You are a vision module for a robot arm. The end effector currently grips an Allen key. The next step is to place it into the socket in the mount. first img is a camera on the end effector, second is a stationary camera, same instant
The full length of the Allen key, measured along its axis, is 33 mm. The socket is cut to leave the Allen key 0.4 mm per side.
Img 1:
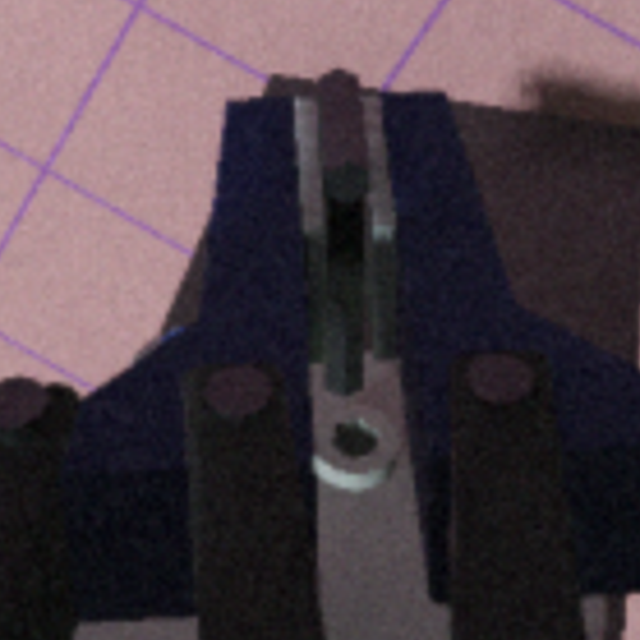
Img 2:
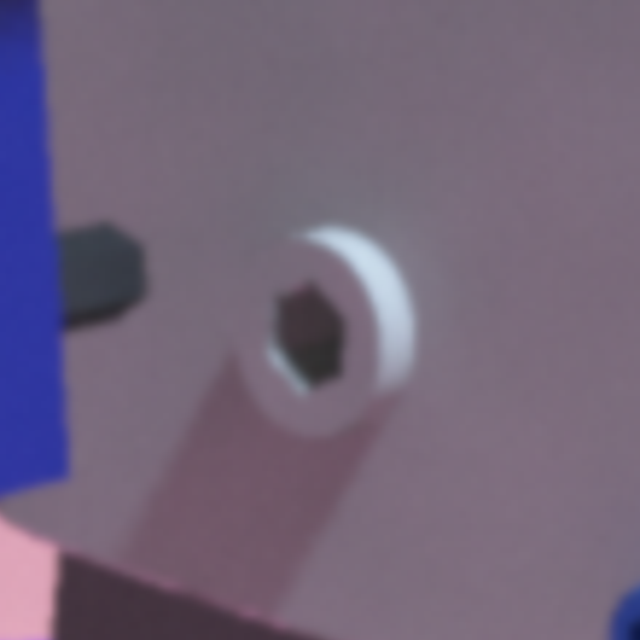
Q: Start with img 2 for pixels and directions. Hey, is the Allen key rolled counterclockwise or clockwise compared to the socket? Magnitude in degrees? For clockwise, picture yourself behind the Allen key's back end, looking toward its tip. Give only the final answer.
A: 15.5 degrees counterclockwise
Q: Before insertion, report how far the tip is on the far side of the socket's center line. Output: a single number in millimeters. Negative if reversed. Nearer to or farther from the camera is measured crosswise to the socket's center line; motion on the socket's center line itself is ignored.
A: -2
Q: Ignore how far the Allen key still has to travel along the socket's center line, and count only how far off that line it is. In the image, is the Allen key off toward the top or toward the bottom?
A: Top
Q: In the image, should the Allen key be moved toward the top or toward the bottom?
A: Bottom
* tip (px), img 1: (344,382)
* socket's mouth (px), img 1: (355,438)
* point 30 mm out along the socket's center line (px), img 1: (363,193)
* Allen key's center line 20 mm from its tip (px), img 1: (341,208)
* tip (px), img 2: (118,270)
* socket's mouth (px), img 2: (307,336)
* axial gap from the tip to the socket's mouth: 12 mm
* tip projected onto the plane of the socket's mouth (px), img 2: (323,227)
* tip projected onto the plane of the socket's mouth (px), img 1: (341,477)
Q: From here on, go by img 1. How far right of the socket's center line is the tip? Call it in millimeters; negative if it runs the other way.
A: -1
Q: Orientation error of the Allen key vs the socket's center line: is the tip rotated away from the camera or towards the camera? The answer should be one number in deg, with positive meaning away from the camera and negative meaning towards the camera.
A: -0.5
